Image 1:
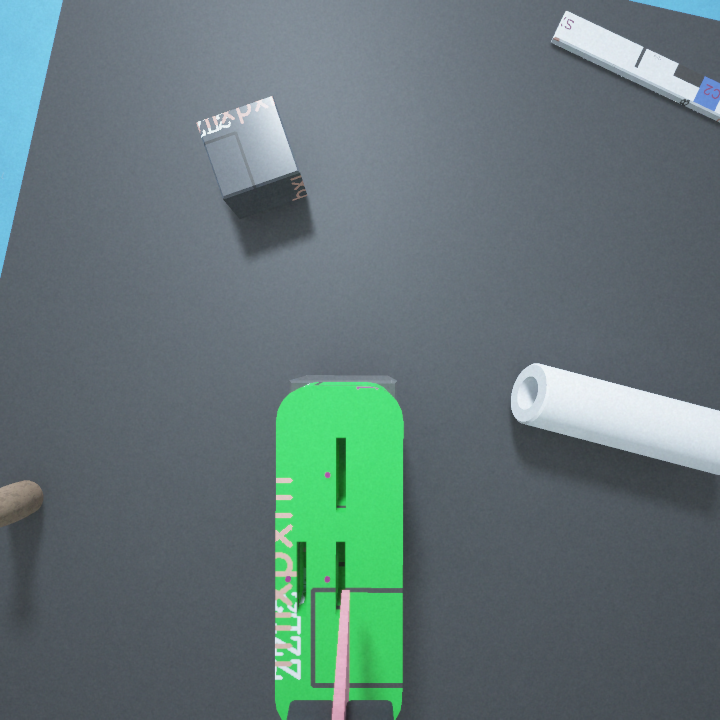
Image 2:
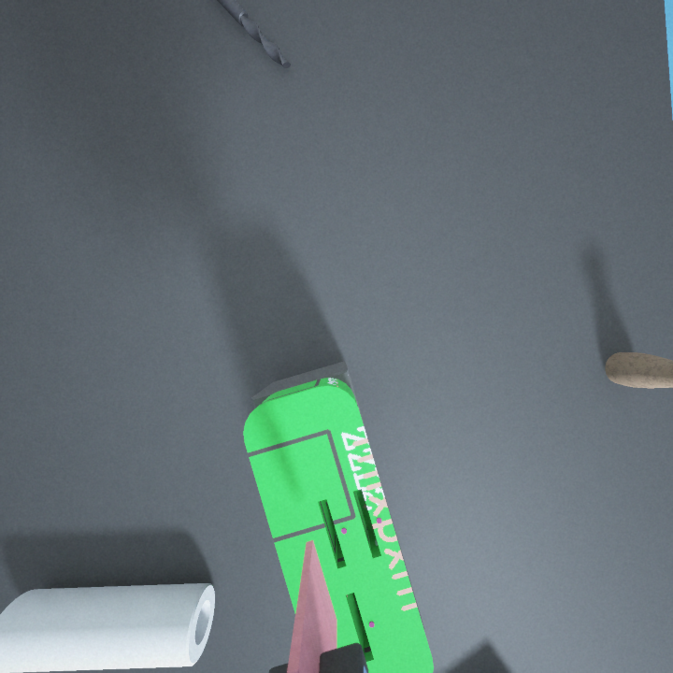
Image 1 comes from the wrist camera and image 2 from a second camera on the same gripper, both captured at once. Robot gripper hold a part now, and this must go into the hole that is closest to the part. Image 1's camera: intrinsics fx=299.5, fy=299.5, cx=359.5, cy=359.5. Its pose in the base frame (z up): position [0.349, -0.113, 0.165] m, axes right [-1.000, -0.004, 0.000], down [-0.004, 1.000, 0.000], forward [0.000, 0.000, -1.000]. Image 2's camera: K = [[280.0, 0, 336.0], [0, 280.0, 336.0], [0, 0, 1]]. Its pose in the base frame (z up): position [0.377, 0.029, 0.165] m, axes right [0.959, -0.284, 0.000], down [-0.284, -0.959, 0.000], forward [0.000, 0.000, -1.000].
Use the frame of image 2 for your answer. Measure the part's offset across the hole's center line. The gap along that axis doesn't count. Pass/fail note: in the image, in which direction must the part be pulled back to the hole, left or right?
Right
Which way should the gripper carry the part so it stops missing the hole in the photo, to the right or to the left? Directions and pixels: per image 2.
It should carry it to the right.
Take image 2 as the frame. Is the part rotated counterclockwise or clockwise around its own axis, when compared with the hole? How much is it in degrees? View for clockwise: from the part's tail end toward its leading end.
0°
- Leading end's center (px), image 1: [345, 633]
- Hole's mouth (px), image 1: [340, 578]
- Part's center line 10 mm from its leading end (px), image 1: [343, 671]
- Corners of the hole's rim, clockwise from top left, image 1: [335, 541], [345, 541], [345, 616], [335, 616]
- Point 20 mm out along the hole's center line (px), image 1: [335, 633]
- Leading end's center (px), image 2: [321, 579]
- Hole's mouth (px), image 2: [332, 534]
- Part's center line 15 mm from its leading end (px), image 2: [318, 634]
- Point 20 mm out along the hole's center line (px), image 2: [331, 582]
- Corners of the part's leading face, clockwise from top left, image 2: [306, 541], [313, 539], [336, 618], [329, 620]
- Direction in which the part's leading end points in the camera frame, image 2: [0.00, 0.00, 1.00]
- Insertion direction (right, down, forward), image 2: [0.00, 0.00, 1.00]
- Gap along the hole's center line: 19.1 mm
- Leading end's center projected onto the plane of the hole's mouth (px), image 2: [324, 533]
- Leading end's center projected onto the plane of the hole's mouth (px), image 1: [348, 581]
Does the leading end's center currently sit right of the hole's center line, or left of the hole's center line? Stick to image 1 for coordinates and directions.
Right
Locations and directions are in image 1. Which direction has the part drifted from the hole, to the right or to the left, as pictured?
It has drifted to the right.
